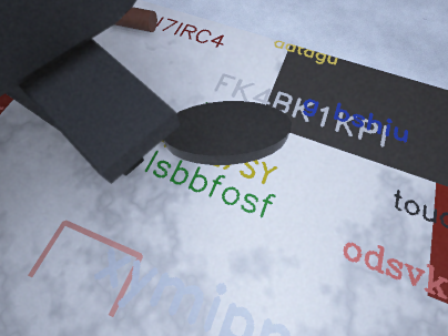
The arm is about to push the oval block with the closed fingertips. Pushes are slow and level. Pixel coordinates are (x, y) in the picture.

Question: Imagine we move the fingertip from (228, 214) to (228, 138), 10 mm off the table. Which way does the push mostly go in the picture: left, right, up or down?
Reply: up

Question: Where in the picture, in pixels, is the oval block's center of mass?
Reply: (226, 132)

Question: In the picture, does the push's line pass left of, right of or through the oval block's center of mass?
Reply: Through it

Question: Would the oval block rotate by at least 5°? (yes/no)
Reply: no
